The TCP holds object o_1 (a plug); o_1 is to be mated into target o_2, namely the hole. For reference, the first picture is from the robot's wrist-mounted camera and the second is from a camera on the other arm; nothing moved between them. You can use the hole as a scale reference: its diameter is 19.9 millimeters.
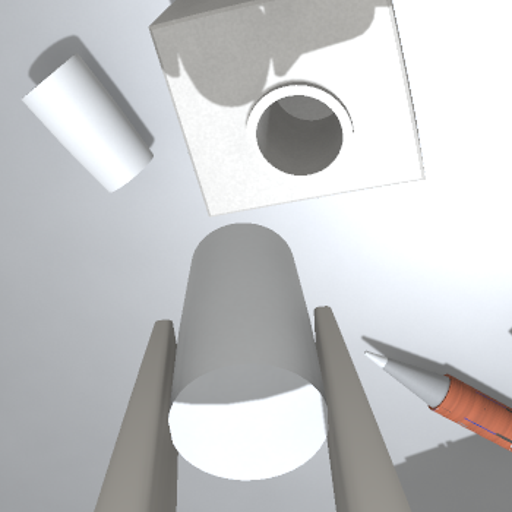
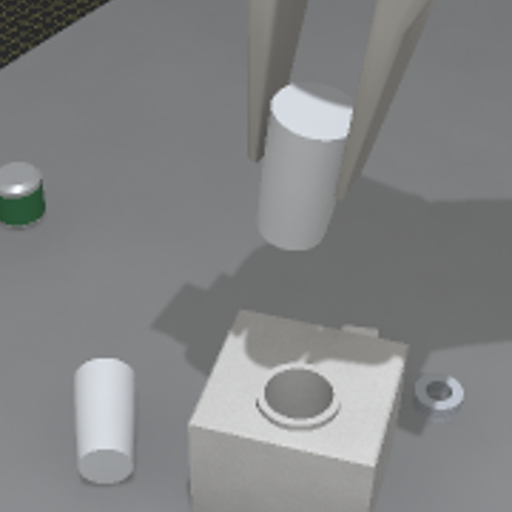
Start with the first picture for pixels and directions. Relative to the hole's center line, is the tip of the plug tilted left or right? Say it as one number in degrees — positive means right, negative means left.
-9

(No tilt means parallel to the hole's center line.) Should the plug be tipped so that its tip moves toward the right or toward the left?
Its tip should move toward the right.

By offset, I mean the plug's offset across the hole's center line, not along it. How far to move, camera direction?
1.5 mm toward the camera.

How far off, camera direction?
1.5 mm too far from the camera.
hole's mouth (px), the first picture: [299, 136]
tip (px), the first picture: [242, 267]
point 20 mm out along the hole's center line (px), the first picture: [292, 171]
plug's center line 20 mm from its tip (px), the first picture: [245, 342]
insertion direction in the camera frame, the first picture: [0.13, -0.56, 0.82]
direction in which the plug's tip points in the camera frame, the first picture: [-0.03, -0.59, 0.81]
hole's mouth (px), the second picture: [298, 393]
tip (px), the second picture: [291, 226]
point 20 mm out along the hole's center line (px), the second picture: [302, 343]
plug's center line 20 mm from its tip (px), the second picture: [304, 167]
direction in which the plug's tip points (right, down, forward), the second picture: [-0.14, 0.60, 0.79]
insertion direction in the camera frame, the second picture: [-0.02, 0.69, 0.72]
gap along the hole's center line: 58.9 mm
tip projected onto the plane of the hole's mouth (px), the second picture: [283, 388]
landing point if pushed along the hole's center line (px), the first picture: [278, 137]
